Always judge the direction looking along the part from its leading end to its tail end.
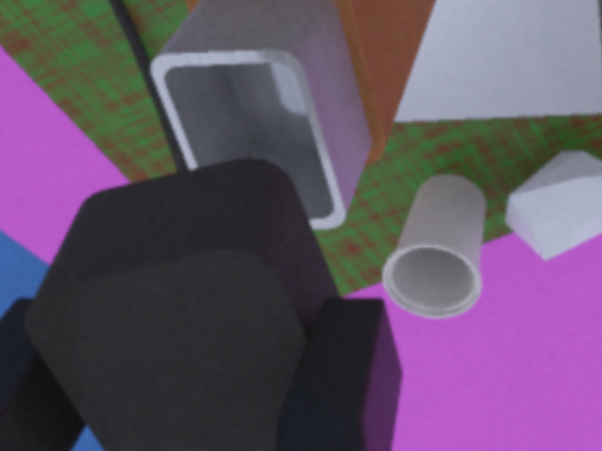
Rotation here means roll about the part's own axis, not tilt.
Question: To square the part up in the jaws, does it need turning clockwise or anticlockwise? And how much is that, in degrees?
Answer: 8.1° anticlockwise
